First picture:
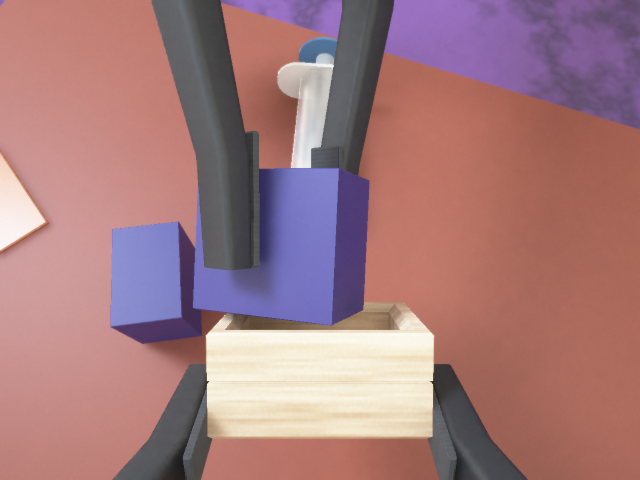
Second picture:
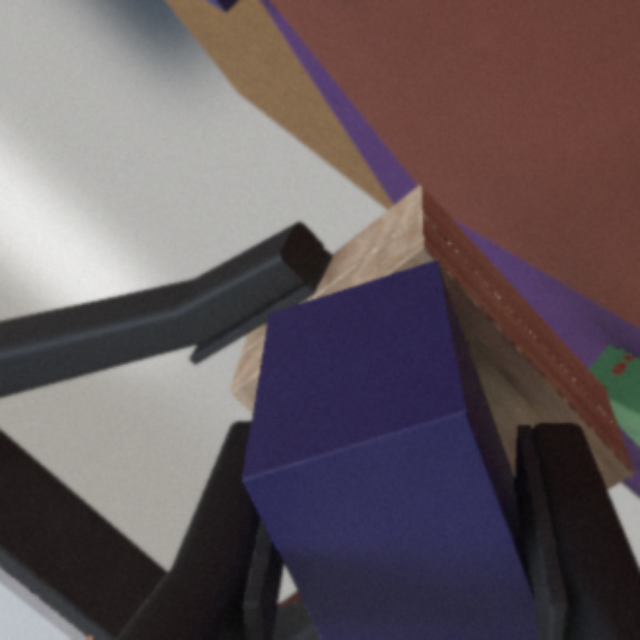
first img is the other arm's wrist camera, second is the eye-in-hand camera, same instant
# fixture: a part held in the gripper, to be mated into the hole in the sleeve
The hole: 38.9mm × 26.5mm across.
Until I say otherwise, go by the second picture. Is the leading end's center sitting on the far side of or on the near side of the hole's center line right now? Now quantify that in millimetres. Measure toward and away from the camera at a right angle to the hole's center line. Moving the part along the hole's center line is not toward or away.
Near side, 8.2 mm
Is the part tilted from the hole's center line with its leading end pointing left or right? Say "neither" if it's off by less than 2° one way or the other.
Left
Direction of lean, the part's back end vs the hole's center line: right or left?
Right
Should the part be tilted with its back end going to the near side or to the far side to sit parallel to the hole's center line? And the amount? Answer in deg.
Near side, 0.7°
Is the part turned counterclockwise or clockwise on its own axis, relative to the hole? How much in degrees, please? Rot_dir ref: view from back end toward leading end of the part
Clockwise, 21.9°
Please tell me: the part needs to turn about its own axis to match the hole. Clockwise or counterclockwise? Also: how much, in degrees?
Counterclockwise, 21.9°
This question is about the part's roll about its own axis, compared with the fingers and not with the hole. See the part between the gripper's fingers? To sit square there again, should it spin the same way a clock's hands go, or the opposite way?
It should spin the same way as a clock's hands, by 18.4°.
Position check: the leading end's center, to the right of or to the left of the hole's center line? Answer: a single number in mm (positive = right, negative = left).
-5.7
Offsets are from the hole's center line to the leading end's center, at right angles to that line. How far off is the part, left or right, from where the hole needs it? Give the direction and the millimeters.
5.7 mm left
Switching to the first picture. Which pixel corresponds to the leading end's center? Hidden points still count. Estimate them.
[281, 309]
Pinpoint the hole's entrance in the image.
[320, 315]
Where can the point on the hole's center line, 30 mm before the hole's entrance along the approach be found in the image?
[320, 197]
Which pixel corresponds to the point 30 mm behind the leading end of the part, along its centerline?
[286, 193]
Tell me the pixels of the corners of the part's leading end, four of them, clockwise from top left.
[192, 308], [243, 297], [363, 310], [331, 326]
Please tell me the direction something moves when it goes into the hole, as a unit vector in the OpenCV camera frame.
[0.00, 1.00, 0.06]
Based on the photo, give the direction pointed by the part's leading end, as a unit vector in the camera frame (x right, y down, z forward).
[-0.05, 1.00, 0.02]
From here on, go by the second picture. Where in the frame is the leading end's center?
[394, 392]
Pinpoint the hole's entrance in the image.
[434, 435]
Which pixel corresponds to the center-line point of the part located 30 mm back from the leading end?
[406, 544]
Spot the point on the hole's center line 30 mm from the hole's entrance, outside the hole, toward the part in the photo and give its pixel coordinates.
[441, 589]
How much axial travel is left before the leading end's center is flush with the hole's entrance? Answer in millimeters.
1.3 mm
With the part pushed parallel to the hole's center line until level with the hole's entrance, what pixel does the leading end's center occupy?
[394, 387]
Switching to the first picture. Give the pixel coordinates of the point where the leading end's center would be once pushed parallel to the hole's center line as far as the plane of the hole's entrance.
[281, 314]
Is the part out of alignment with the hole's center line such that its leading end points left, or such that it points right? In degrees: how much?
Left, 2.7°
